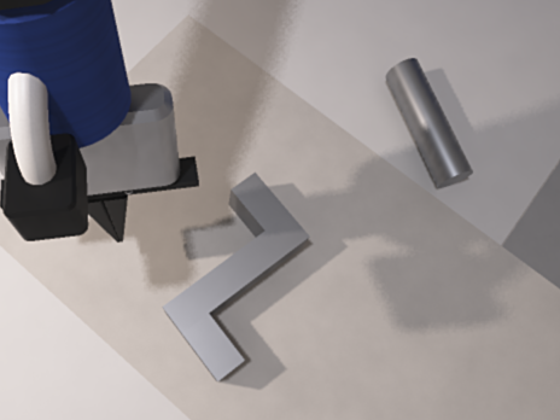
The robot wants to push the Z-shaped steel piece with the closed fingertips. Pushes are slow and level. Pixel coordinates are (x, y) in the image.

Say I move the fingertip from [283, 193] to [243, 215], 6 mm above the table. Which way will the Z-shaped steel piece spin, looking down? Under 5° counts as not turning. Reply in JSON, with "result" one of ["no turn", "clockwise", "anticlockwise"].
{"result": "anticlockwise"}
